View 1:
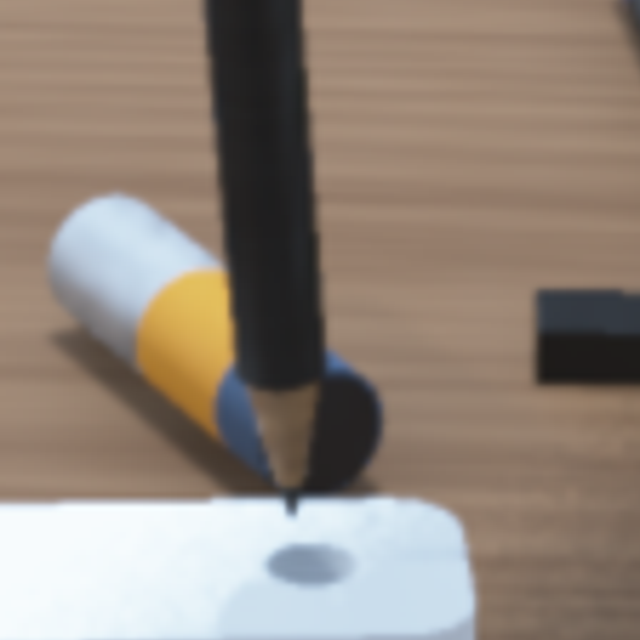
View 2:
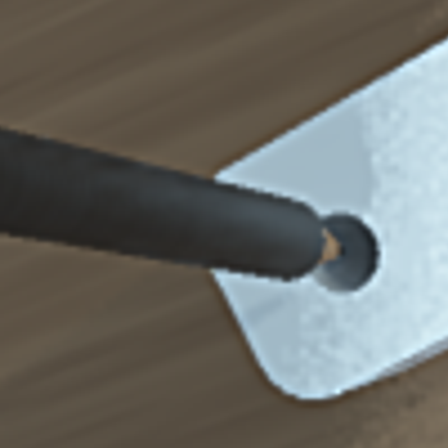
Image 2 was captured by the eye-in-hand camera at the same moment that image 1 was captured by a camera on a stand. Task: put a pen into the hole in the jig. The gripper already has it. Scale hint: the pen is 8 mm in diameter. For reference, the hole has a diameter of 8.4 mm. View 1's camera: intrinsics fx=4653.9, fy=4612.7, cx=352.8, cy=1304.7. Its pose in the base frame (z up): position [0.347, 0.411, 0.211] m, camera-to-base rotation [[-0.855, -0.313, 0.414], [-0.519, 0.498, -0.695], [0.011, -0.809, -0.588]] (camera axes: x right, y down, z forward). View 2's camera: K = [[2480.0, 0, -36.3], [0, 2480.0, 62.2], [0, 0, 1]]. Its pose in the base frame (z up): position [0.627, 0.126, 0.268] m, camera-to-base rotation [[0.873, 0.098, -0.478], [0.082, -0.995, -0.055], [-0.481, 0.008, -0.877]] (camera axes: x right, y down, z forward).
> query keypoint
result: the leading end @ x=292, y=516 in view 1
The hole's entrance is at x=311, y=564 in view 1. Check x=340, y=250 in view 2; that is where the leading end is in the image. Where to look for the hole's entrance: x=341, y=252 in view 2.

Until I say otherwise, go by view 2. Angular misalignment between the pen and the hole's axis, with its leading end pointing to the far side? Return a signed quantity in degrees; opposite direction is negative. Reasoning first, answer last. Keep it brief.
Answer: Leading end at x=340, y=250
50 mm back along its center line: x=139, y=209
If it were straight, that would be at x=134, y=295
The difference has a component of 21.1 px to the near side
At about 10.74 px/mm, that's 21.1 / 10.74 = 2.0 mm
Its rear end leans asin(2.0 / 50) = 2° that way, so its leading end points to the far side
Answer: 2

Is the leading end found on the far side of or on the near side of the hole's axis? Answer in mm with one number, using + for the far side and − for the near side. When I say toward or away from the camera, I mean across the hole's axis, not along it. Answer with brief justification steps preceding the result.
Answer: View 2: leading end at x=340, y=250, hole at x=341, y=252
View 1: leading end at x=292, y=516, hole at x=311, y=564
Let g be the gap along the axis, d the offset away from view 2's camera, and s the offset downward in view 2
s ≈ -0.2 mm
In view 2 it looks 0.0 mm out along the axis: 0.35 g + 0.94 d = 0.0
In view 1 it looks 4.2 mm out along the axis: 0.89 g - 0.1 d + 0.44 s = 4.2
Solving: g = 4.6 mm, d = -1.7 mm
Answer: -1.7

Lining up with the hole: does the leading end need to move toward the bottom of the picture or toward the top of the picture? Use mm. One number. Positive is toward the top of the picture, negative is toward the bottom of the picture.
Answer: -0.2

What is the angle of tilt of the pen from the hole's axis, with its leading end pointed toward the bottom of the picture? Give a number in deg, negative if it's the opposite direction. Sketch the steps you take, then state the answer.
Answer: Leading end at x=340, y=250
50 mm back along its center line: x=139, y=209
If it were straight, that would be at x=134, y=295
The difference has a component of 82.5 px toward the top of the picture
At about 11.9 px/mm, that's 82.5 / 11.9 = 6.9 mm
Its rear end leans asin(6.9 / 50) = 8° that way, so its leading end points toward the bottom of the picture
Answer: 8
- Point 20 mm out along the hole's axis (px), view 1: x=313, y=355
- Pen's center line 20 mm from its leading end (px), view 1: x=277, y=318
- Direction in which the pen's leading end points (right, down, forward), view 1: [0.06, 0.73, 0.69]
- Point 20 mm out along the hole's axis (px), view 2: x=269, y=268
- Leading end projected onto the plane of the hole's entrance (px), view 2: x=355, y=247
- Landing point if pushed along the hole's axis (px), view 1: x=292, y=563

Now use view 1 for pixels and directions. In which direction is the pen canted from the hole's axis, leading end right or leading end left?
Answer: Right

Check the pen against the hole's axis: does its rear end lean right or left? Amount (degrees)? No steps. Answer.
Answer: 4° left
